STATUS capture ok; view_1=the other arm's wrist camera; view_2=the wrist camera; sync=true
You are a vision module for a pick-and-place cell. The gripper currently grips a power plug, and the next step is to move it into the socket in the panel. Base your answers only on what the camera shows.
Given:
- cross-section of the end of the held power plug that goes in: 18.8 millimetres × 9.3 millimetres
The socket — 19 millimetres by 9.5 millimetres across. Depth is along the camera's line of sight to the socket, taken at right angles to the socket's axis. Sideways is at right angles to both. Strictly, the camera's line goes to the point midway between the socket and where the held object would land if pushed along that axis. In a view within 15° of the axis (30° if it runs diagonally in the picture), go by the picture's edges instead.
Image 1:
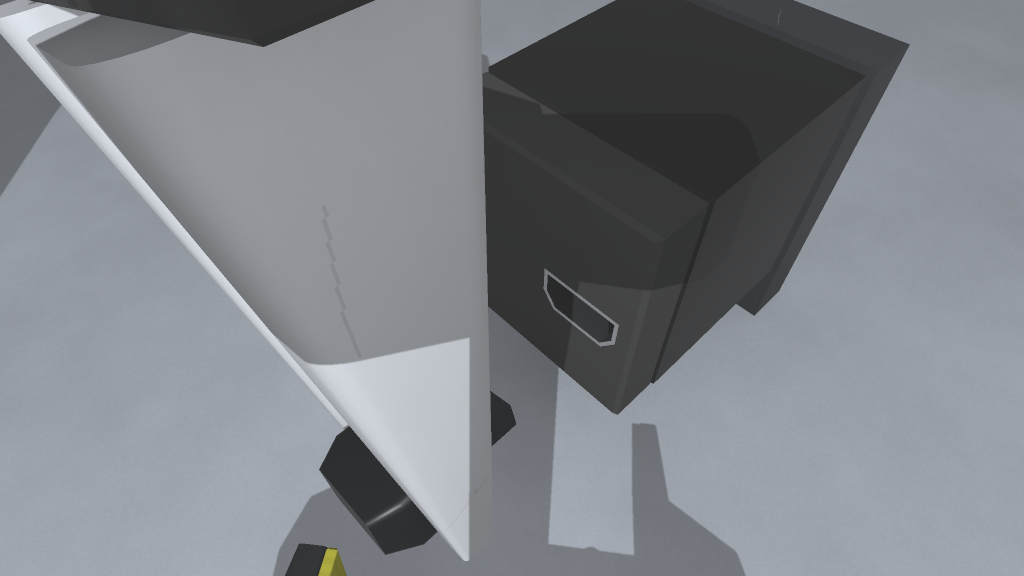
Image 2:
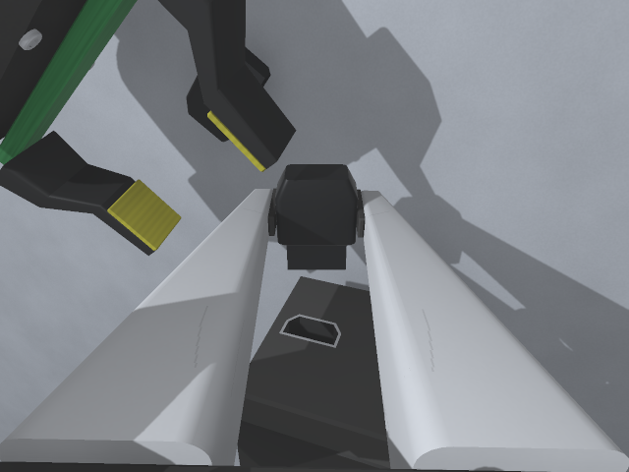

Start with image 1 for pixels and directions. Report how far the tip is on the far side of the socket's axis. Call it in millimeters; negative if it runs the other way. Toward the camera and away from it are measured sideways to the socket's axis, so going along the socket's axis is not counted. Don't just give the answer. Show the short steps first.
Image 1: tip at (485, 398), socket at (578, 311)
Image 2: tip at (316, 261), socket at (312, 329)
Let g be the gap along the axis, d the offset away from image 1's camera, and s the offset downward in image 1
s ≈ 1.5 mm
In image 1 it looks 25.7 mm out along the axis: 0.88 g + 0.48 d = 25.7
In image 2 it looks 1.3 mm across the axis (right is positive): 0.67 d - 0.74 s = 1.3
Solving: g = 27.2 mm, d = 3.6 mm
Answer: +3.6
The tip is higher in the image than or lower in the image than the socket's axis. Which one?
Lower
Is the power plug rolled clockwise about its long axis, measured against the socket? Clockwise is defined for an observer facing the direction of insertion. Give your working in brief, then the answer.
Across its tip, its midline runs from (457, 378) to (516, 420)
Matched to the socket, that would run from (455, 369) to (517, 428)
So it's rolled about 18° counterclockwise
Answer: No
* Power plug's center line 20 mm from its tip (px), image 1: (407, 463)
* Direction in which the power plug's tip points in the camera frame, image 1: [0.72, -0.54, 0.44]
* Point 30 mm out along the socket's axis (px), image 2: (312, 262)
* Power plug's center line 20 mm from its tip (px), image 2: (316, 209)
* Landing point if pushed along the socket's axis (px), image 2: (315, 321)
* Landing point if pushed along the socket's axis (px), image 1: (576, 322)
